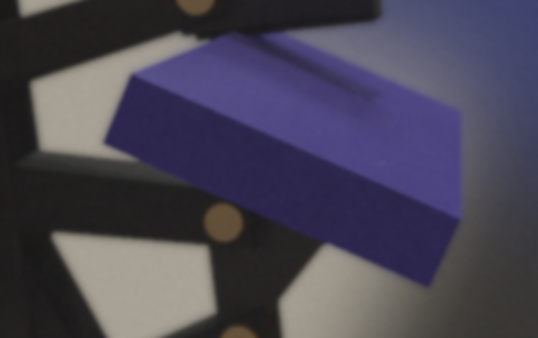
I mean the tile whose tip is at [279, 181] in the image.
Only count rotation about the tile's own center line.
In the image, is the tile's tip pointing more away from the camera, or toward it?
Toward

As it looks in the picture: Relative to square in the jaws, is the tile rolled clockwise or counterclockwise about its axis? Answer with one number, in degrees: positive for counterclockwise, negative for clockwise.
-29.7
